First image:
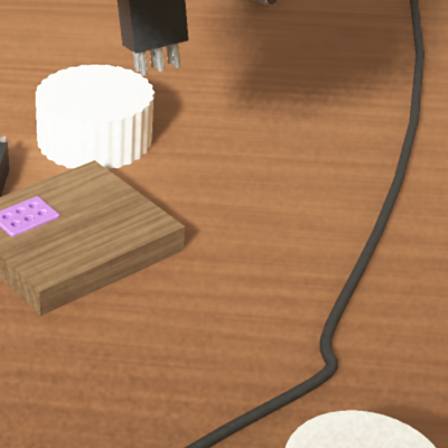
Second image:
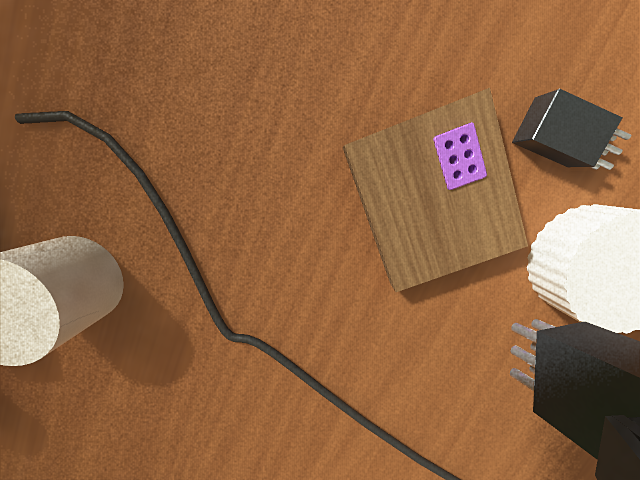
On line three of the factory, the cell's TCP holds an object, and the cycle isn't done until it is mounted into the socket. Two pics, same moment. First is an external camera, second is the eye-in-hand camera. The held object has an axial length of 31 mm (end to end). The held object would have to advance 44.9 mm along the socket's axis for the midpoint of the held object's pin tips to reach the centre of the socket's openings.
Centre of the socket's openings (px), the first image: (24, 214)
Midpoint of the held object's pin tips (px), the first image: (157, 68)
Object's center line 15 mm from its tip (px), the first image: (152, 15)
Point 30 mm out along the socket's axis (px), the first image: (20, 130)
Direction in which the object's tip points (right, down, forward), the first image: [0.16, 0.83, 0.54]
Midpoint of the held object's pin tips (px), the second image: (524, 347)
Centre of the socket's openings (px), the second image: (461, 157)
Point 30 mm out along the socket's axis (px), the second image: (520, 150)
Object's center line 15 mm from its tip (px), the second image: (604, 390)
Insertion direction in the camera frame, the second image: [0.00, -0.22, 0.98]
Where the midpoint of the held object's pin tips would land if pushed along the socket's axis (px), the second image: (442, 277)
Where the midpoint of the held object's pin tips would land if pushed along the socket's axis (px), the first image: (151, 199)

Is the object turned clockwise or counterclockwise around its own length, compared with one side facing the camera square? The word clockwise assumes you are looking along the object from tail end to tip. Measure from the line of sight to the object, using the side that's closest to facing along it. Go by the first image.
Counterclockwise

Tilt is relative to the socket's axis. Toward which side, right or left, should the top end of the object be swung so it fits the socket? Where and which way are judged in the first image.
right

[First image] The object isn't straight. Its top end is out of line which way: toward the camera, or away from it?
away

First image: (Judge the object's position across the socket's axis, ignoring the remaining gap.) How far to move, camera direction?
7.7 mm toward the camera.

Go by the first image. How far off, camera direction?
7.7 mm too far from the camera.

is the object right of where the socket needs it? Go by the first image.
yes

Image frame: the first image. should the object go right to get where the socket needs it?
no

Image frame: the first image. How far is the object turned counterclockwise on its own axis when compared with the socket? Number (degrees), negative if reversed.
-18

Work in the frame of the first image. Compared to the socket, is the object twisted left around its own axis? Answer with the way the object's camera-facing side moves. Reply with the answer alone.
Yes

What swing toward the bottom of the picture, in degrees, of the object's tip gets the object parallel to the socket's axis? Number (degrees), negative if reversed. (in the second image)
-9
